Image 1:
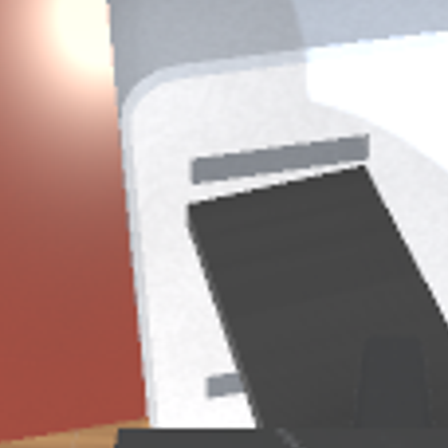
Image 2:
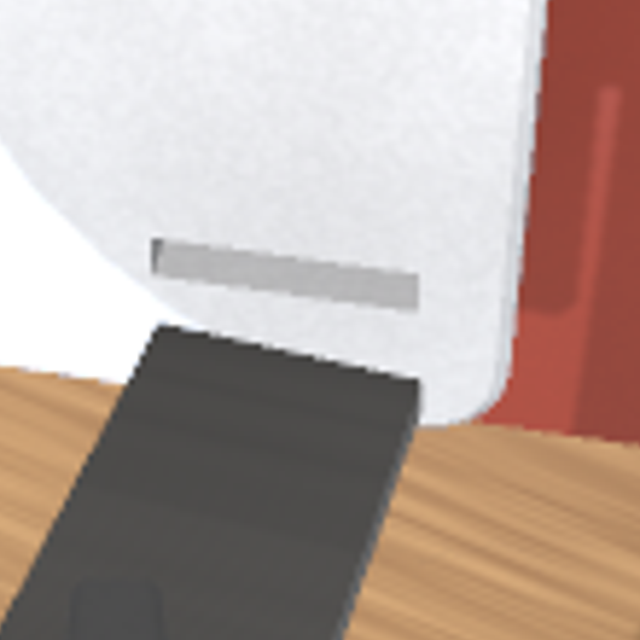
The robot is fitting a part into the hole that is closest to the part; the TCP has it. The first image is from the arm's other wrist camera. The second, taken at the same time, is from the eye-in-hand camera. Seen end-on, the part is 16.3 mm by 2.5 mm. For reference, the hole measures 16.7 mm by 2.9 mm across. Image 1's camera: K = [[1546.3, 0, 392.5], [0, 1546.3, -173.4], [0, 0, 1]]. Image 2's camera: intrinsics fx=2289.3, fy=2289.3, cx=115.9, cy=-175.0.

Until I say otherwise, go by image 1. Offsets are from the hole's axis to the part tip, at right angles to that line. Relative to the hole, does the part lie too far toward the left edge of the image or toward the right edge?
It lies too far toward the left edge.
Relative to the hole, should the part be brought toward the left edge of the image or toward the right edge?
It should be brought toward the right edge.
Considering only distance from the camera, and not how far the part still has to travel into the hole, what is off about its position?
It is too close to the camera
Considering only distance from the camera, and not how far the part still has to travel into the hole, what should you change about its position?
Move it farther from the camera
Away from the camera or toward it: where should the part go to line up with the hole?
Away from it
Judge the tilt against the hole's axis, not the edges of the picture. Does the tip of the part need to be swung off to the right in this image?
Yes.
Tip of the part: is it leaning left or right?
Left.
